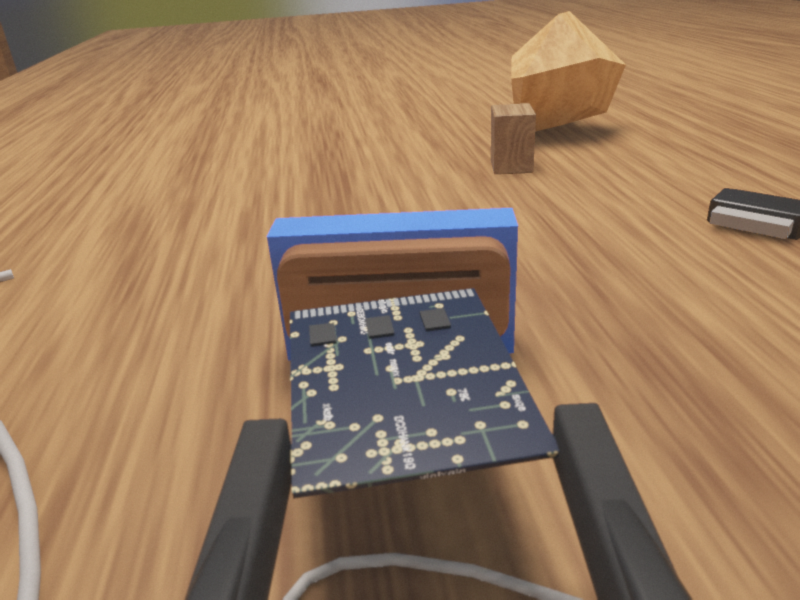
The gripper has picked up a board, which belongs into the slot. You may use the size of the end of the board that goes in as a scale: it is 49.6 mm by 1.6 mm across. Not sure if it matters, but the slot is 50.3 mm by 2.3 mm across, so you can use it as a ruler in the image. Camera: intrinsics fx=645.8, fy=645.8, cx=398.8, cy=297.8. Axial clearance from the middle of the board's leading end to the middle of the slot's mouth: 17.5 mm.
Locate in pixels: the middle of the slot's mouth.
(393, 277)

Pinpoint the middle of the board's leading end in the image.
(383, 302)

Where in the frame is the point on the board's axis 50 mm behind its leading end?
(416, 424)

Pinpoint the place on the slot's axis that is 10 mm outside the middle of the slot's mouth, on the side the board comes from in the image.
(392, 294)

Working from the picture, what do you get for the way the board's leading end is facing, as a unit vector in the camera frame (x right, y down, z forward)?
[-0.15, -0.48, 0.86]

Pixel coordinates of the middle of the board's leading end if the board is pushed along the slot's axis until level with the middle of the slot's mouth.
(386, 272)

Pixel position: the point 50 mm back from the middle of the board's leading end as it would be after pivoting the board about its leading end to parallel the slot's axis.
(371, 426)

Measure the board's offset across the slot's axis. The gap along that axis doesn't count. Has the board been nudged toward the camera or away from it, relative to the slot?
Toward it

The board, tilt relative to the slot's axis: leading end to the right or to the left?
left

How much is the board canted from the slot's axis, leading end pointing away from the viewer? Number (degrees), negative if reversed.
1
